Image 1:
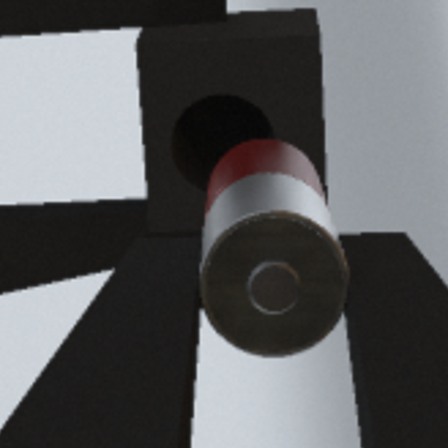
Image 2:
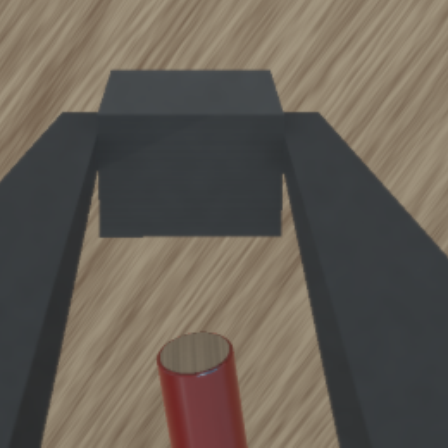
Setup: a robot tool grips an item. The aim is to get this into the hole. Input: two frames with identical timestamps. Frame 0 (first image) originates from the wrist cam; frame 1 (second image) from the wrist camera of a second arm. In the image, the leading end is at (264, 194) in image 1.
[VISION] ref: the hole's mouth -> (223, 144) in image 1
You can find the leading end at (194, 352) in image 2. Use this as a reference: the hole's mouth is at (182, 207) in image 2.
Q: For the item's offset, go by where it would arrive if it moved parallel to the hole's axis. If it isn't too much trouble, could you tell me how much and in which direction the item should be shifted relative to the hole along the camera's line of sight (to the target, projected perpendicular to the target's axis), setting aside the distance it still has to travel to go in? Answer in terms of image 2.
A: 6.1 mm toward the camera

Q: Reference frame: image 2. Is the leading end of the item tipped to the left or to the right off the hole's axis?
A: Left

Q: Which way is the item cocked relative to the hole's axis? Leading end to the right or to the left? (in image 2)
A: Left

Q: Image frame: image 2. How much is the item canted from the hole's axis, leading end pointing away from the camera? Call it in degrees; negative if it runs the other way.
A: -1.2
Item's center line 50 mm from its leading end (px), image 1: (274, 285)
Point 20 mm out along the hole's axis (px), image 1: (219, 186)
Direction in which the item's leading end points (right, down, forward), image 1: [-0.02, -0.12, 0.99]
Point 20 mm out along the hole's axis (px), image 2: (182, 314)
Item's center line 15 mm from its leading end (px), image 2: (205, 422)
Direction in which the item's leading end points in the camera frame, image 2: [-0.13, -0.96, -0.24]
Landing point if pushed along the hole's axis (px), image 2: (194, 194)
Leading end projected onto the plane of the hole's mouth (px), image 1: (263, 128)
